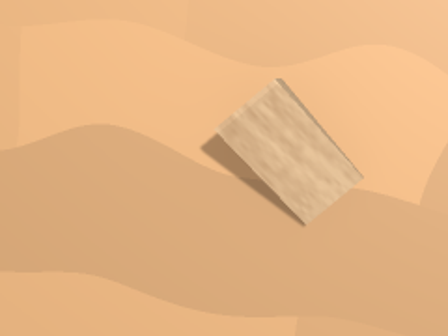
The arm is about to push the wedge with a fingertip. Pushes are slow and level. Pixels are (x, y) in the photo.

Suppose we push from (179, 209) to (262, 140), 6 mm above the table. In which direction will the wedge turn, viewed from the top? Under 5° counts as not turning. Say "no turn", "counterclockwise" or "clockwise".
clockwise
